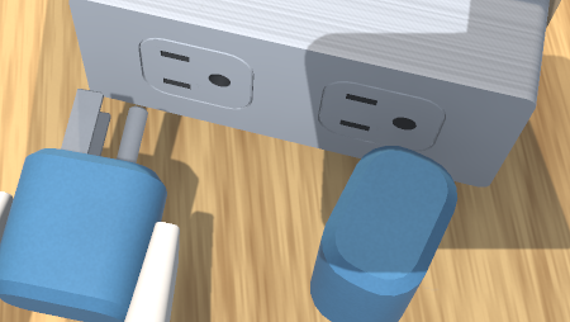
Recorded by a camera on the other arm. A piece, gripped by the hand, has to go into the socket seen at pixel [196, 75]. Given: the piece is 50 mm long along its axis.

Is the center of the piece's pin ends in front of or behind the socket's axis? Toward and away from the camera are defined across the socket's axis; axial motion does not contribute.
behind
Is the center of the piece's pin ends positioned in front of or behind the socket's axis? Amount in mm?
behind, 5.3 mm
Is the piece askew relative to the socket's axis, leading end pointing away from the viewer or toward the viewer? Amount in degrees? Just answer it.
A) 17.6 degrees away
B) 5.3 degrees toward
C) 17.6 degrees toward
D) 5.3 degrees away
B
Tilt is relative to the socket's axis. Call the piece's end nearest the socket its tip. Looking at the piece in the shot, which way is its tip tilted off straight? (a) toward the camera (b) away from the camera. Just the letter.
a
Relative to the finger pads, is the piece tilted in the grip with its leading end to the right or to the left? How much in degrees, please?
0.0 degrees
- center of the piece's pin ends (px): [115, 105]
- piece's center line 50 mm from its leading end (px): [62, 309]
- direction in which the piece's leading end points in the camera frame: [0.20, -0.90, 0.38]
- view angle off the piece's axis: 69.1 degrees
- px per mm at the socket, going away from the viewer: 2.0
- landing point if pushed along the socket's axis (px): [131, 63]
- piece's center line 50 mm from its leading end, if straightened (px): [43, 299]
